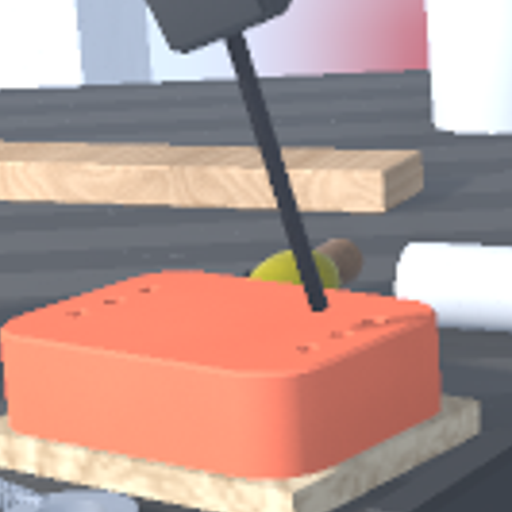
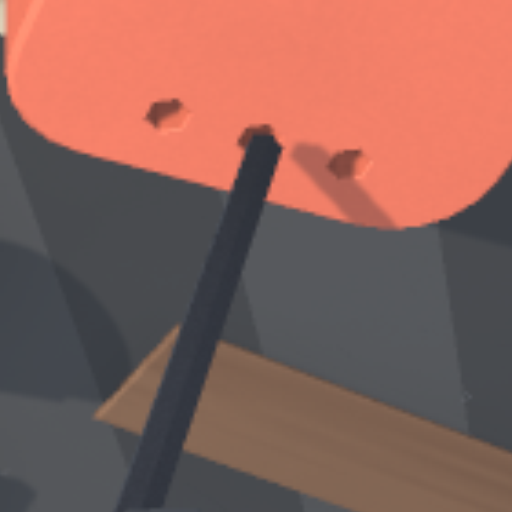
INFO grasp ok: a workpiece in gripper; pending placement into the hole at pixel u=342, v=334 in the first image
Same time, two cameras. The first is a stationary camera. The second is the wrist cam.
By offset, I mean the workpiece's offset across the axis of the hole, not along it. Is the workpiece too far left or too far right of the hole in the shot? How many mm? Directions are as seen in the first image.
Left, 3.5 mm
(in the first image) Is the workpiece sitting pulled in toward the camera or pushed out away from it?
Pushed out away from the camera, 0.8 mm.
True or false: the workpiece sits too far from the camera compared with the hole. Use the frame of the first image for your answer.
True
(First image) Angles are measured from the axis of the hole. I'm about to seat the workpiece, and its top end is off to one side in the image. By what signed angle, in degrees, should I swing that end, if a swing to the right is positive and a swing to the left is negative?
12°
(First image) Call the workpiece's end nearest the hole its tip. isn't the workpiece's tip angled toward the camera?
no
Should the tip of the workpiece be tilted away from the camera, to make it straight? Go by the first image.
No
